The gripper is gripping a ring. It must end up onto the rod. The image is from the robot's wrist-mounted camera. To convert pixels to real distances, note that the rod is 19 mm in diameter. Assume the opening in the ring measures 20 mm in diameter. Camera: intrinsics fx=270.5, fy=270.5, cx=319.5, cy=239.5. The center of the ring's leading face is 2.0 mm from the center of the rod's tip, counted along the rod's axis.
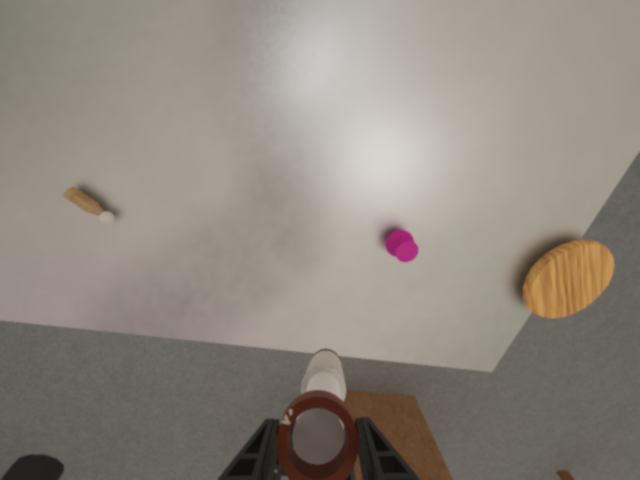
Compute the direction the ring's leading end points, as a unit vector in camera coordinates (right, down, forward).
[-0.01, 0.26, 0.97]
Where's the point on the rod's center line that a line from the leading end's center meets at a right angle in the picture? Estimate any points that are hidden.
(318, 439)
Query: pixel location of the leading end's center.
(317, 431)
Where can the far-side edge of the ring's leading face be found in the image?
(312, 475)
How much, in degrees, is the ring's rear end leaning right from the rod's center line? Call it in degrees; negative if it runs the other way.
2.9
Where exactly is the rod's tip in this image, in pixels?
(318, 437)
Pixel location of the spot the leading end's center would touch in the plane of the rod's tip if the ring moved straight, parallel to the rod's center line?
(317, 429)
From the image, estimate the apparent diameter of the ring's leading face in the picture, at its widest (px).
86 px
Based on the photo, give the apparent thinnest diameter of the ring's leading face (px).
75 px
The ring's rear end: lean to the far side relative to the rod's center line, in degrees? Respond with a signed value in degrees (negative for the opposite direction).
-0.4
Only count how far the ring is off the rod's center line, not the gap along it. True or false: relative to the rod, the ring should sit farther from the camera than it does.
True
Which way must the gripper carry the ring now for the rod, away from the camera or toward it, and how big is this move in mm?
Away from the camera, 2.5 mm.
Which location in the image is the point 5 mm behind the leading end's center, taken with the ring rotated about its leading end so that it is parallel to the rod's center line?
(316, 437)
